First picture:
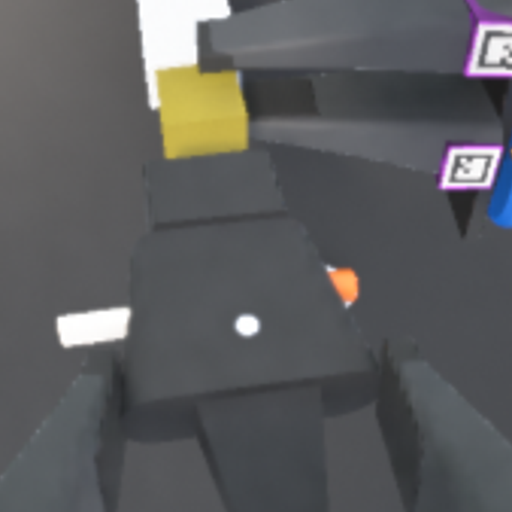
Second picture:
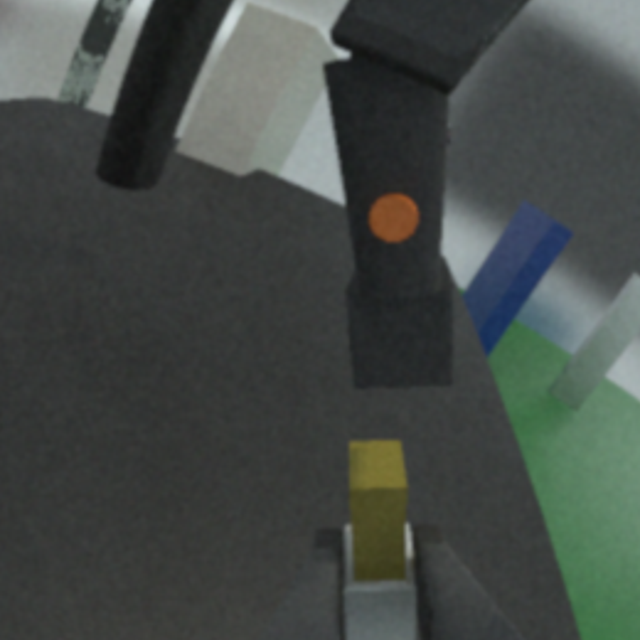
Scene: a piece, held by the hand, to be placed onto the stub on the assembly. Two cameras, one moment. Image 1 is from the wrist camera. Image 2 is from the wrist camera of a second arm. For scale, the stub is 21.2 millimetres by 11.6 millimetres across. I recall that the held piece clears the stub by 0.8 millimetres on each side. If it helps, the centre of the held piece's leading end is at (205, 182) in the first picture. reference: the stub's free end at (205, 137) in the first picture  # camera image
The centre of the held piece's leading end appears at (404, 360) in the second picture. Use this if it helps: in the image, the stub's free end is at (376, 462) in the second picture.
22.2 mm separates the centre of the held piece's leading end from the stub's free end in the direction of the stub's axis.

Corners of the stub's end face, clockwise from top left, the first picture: (161, 126), (246, 115), (247, 149), (166, 159)
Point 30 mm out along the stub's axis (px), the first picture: (221, 223)
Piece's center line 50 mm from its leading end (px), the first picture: (248, 373)
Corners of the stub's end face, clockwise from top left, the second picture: (349, 441), (400, 440), (406, 486), (349, 488)
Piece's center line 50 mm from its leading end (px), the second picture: (392, 110)
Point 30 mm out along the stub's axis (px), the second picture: (373, 327)
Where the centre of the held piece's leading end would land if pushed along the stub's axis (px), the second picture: (403, 456)
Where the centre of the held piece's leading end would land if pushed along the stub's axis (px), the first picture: (194, 121)

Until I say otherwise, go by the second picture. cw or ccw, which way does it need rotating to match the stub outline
ccw

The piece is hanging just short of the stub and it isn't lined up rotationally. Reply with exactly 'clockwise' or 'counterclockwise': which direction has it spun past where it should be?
clockwise

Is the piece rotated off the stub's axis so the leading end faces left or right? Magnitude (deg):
Right, 2 degrees

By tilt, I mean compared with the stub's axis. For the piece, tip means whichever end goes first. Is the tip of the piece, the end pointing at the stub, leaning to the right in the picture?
Yes

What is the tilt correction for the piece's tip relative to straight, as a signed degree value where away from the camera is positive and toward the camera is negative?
-2°

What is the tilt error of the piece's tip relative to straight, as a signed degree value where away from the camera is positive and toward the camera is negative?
+2°

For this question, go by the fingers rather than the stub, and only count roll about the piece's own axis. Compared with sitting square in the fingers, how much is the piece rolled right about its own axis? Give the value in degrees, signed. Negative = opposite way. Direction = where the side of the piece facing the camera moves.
-5

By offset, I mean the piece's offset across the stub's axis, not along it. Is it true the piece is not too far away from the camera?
No

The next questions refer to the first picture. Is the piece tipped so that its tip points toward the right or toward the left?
Its tip points toward the left.

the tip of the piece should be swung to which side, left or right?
right
